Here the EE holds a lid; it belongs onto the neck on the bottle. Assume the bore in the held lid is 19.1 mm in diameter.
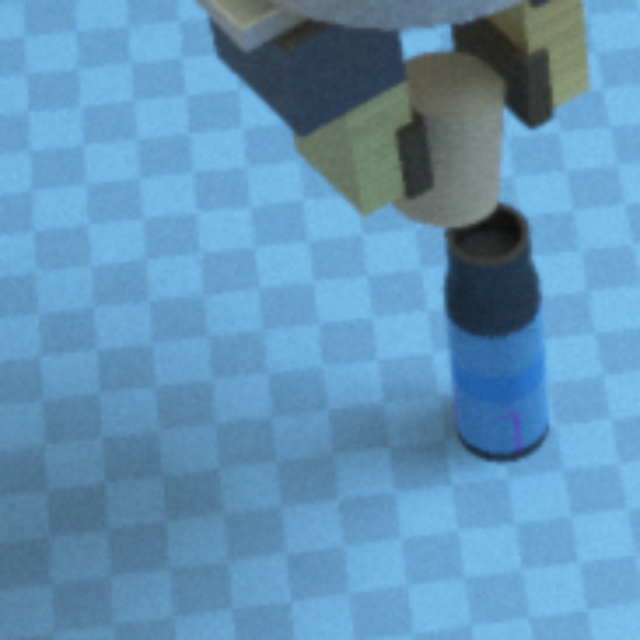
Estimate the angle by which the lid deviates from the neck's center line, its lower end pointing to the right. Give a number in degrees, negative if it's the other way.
-6
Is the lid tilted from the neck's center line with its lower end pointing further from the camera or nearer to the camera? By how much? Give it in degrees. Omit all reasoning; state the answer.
Nearer, 11°
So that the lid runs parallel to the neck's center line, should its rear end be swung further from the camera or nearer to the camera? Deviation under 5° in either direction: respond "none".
Nearer
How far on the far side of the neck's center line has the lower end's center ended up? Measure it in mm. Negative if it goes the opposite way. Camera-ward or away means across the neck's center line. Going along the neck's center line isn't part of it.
-17.6
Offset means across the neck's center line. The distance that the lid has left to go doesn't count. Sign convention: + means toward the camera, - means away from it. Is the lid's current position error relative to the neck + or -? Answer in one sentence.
The error is +.
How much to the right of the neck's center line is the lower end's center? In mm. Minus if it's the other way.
-8.4
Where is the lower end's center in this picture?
(442, 193)
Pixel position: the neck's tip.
(487, 232)
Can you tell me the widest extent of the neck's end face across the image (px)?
85 px
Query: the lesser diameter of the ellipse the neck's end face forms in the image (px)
65 px
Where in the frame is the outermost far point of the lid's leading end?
(439, 159)
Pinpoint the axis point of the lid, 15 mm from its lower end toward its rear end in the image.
(445, 134)
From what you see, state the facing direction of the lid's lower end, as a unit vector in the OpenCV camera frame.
[-0.13, 0.73, 0.67]
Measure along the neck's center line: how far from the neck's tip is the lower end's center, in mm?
34.2 mm
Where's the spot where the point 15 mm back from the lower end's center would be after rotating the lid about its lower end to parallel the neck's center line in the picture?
(438, 144)
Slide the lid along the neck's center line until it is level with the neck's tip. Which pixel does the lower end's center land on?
(453, 299)
